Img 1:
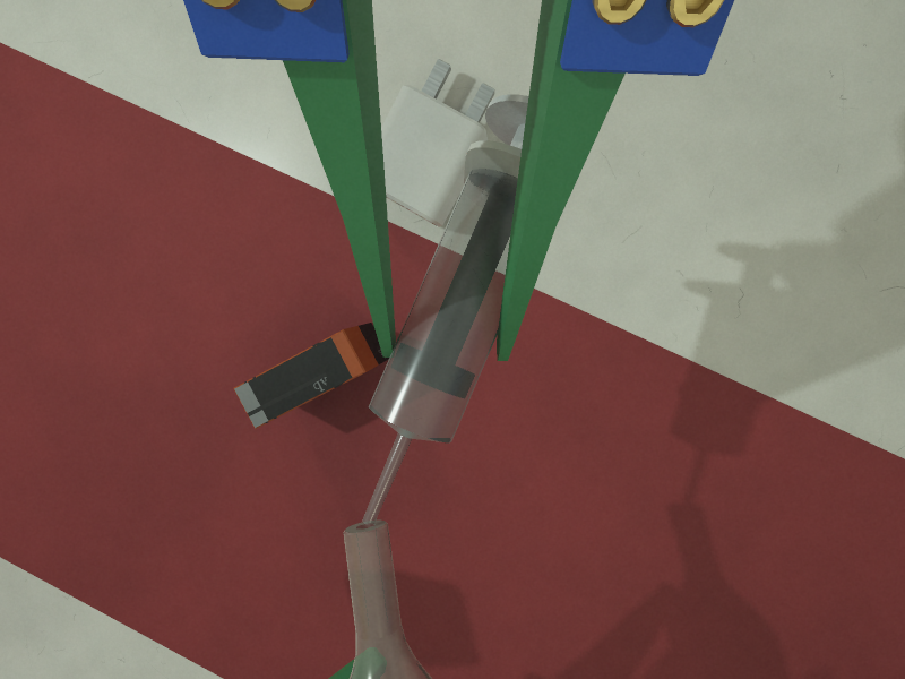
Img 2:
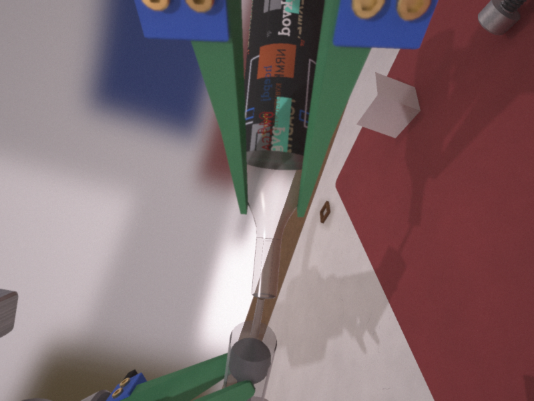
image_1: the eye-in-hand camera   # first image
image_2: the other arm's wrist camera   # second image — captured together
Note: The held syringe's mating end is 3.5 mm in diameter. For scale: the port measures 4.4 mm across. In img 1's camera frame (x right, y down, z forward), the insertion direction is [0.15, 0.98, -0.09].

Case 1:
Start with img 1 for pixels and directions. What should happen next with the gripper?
Tilt the held syringe's rear end 30° left and 11° to the far side, pivoting on its tip. Shift the held syringe 1 mm left and 1 mm to the far side. Then push it straight in.
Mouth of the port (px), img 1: [365, 526]
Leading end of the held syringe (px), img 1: [367, 522]
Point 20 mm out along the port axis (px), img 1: [354, 439]
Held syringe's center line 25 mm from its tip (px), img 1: [410, 422]
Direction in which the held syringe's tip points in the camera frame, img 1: [-0.39, 0.92, -0.03]
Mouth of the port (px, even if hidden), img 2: [263, 295]
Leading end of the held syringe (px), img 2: [261, 297]
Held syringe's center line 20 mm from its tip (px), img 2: [254, 332]
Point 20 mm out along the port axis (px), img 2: [259, 348]
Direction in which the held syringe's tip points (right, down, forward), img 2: [0.15, -0.89, -0.43]
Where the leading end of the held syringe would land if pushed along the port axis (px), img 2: [261, 295]
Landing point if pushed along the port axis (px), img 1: [368, 526]
